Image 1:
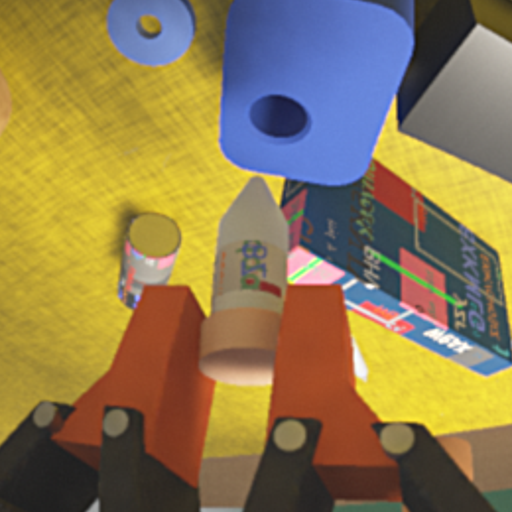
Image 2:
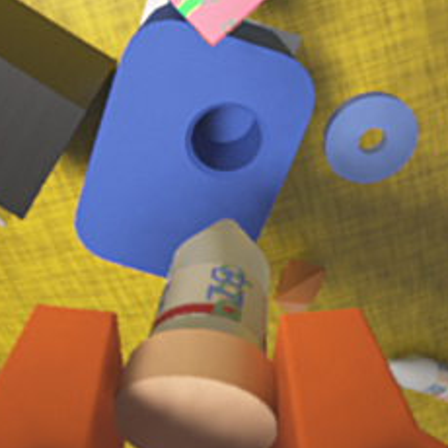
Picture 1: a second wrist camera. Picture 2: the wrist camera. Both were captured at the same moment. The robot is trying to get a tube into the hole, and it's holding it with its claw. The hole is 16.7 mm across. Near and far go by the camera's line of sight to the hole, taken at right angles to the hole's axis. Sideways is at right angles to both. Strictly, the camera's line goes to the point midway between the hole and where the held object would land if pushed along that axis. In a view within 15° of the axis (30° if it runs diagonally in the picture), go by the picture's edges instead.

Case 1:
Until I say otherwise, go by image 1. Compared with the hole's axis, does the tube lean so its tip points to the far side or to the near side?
Far side
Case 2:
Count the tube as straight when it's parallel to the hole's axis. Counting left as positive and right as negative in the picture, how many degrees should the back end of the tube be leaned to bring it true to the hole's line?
6°
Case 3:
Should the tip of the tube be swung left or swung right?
It should be swung right.
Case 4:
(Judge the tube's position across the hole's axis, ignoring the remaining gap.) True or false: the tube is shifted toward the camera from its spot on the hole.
True
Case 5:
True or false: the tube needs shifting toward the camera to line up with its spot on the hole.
False
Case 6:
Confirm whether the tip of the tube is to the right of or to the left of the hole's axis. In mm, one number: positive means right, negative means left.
-1.4
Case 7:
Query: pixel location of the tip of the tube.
(257, 181)
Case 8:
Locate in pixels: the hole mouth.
(277, 120)
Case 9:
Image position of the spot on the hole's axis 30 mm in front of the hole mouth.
(257, 204)
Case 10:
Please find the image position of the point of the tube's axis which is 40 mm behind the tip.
(248, 336)
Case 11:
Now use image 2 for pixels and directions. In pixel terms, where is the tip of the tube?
(226, 227)
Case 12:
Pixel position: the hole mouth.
(226, 141)
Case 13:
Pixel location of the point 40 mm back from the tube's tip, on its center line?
(199, 388)
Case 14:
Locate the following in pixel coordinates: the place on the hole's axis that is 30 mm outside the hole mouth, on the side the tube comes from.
(233, 203)
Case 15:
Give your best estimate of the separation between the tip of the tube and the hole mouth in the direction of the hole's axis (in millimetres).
28.1 mm
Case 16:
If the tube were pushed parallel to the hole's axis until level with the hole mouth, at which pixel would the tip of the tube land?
(221, 166)
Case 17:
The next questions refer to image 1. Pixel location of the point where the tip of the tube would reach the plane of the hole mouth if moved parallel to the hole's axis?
(276, 103)
